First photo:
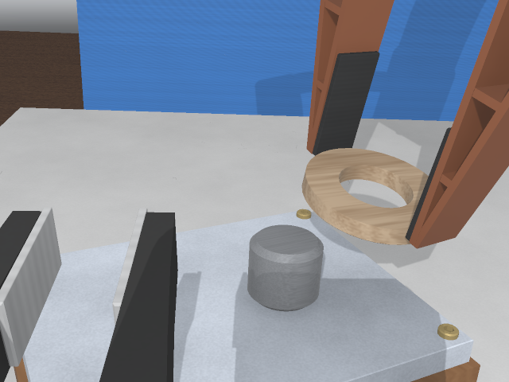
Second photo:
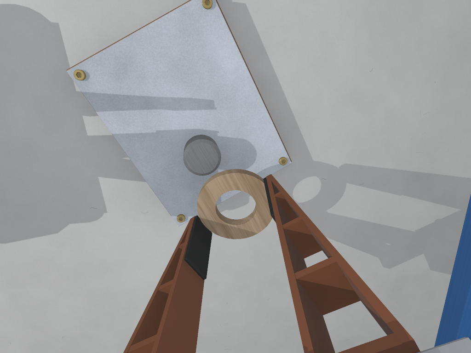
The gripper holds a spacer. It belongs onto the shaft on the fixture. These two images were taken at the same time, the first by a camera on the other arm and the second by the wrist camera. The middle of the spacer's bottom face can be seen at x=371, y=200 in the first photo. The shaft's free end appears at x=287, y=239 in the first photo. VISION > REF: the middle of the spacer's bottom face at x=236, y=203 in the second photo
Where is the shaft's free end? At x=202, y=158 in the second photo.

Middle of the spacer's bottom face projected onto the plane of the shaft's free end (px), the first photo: x=369, y=215
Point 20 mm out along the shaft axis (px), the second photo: x=204, y=167
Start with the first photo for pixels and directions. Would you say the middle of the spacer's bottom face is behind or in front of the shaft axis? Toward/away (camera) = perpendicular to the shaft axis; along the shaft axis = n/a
Behind
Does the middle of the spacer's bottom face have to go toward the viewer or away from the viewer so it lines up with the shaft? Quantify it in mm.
23.9 mm toward
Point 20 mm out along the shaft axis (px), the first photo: x=291, y=181
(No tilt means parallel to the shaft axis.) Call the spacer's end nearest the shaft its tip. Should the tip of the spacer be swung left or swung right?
It should be swung right.
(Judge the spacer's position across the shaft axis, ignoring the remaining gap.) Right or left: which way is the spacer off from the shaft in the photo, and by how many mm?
Right, 26.3 mm
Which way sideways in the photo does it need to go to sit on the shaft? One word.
left
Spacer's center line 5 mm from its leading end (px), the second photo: x=236, y=207
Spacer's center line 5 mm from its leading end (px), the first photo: x=375, y=188
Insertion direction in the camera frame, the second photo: [-0.16, -0.30, 0.94]
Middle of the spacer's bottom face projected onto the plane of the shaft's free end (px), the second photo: x=234, y=199
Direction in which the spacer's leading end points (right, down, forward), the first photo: [-0.17, 0.82, 0.55]
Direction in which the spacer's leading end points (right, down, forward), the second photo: [0.00, -0.43, 0.90]
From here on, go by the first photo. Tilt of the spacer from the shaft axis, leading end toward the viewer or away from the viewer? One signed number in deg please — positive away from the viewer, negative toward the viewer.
8
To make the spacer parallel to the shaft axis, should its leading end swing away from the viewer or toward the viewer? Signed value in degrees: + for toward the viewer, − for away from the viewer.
8
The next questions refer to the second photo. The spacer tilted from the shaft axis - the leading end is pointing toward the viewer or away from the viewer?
Toward
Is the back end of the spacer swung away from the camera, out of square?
Yes
